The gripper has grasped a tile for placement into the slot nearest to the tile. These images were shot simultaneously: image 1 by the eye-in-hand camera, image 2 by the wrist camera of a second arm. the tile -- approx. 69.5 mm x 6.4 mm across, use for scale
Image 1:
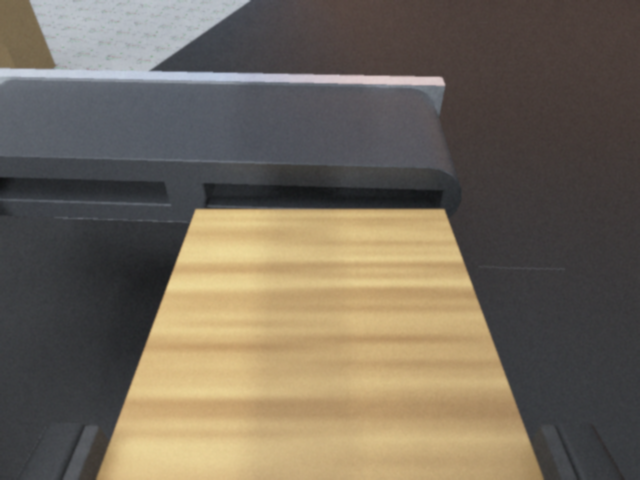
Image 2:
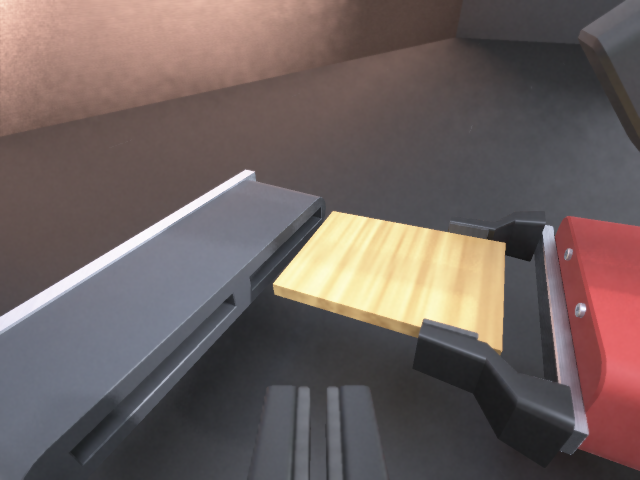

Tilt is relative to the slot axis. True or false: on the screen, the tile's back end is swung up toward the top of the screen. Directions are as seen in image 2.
True

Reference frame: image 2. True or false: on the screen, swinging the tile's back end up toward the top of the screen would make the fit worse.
True

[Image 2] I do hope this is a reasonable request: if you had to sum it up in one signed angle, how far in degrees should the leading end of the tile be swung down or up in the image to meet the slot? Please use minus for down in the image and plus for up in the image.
+4°
